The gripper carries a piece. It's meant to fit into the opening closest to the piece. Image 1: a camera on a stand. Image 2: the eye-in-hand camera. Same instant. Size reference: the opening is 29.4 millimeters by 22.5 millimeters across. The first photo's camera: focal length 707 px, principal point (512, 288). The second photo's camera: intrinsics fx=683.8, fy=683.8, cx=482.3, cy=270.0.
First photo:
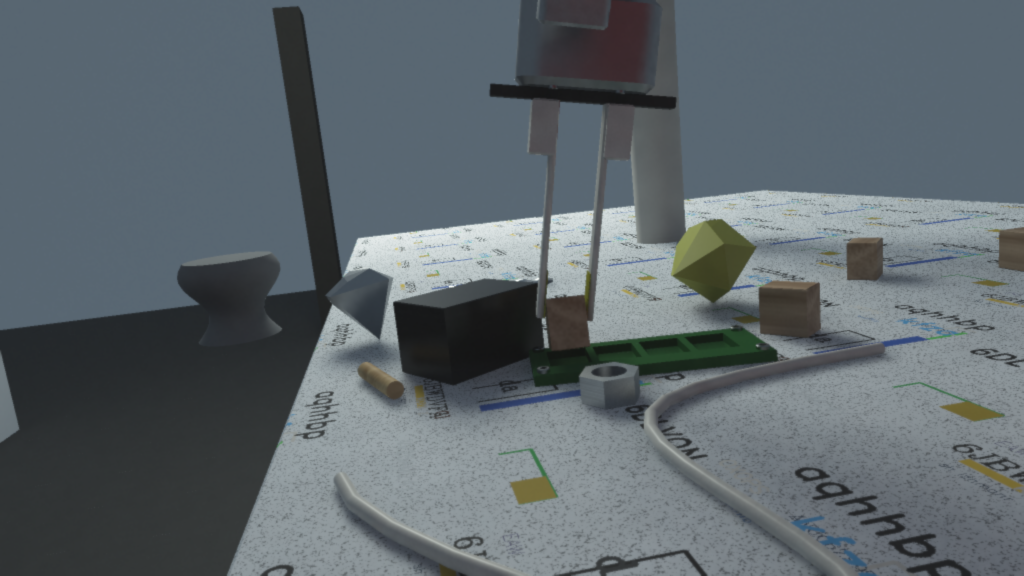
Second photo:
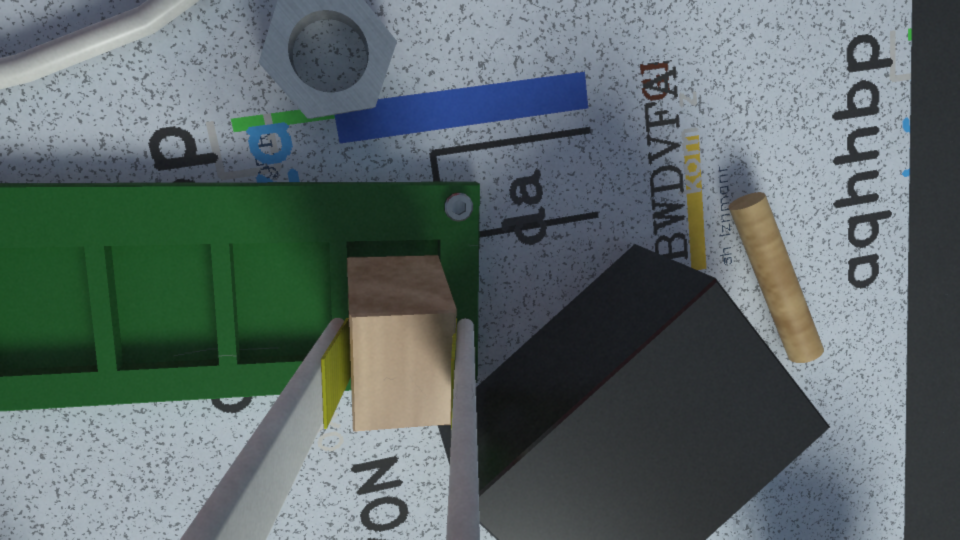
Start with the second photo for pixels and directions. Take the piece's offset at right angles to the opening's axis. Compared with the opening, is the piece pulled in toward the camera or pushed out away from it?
Pushed out
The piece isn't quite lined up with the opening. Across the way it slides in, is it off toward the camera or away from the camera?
away
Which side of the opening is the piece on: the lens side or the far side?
the far side
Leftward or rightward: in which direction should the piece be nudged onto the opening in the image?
Rightward
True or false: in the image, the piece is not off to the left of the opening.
False
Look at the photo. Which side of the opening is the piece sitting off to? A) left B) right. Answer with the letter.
A
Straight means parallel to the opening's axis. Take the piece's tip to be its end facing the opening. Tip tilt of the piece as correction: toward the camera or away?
As correction, the tip should be tilted 12° away from the camera.
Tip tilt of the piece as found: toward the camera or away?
As found, the tip is tilted 12° toward the camera.
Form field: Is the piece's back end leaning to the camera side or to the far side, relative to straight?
The back end leans 12° to the far side.
